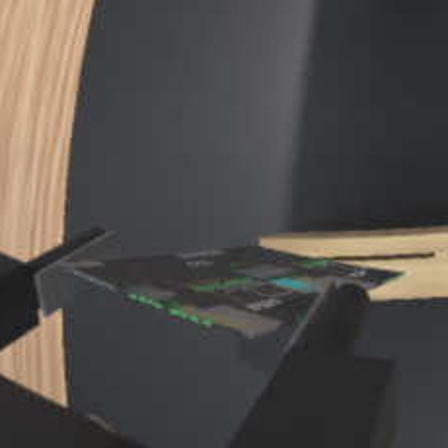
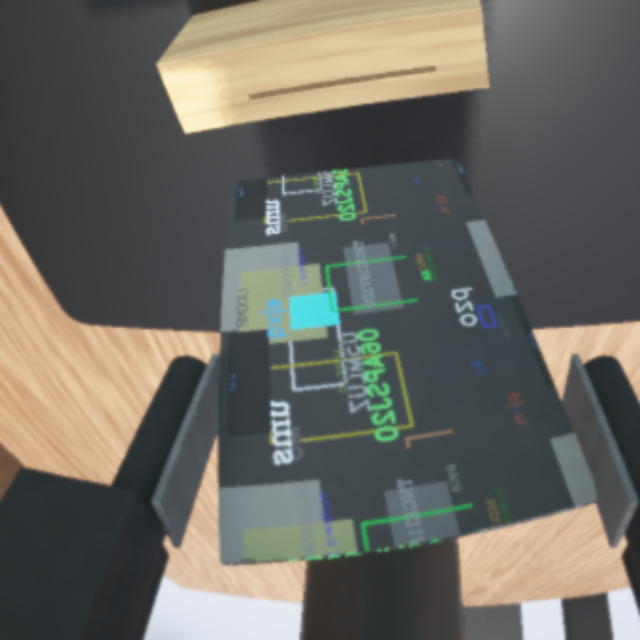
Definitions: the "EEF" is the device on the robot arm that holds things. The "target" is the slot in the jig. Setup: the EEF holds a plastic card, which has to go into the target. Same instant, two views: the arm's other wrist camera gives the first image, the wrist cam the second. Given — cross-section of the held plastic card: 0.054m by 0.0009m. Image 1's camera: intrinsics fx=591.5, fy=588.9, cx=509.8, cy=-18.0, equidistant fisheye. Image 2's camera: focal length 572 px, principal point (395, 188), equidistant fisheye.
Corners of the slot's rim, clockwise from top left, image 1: (295, 256), (432, 252), (433, 257), (296, 261)
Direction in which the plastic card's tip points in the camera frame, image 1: [0.15, 0.32, 0.94]
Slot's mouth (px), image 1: (362, 258)

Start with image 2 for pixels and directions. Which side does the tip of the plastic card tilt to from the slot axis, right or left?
Left
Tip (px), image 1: (326, 260)
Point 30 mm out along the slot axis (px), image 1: (343, 268)
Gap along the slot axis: 0.037 m
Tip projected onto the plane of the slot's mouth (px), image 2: (354, 91)
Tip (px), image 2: (345, 170)

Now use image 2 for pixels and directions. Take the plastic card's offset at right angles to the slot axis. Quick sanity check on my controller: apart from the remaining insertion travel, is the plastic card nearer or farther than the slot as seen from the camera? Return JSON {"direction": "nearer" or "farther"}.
{"direction": "farther"}
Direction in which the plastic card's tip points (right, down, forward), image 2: [-0.17, -0.61, 0.78]
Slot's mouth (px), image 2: (339, 83)

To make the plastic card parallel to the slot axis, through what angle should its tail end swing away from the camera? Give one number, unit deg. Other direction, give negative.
3
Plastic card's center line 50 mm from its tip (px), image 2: (376, 342)
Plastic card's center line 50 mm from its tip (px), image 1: (239, 281)
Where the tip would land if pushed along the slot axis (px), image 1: (352, 250)
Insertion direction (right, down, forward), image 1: [-0.03, 0.34, 0.94]

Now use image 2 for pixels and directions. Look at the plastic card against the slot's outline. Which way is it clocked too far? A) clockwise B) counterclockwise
A

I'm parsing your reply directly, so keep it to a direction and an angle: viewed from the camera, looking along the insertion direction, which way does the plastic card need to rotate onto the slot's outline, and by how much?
counterclockwise 9°

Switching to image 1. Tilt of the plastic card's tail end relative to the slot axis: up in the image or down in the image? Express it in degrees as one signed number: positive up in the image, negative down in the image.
-1

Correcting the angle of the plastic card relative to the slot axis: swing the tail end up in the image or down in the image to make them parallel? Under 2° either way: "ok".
ok
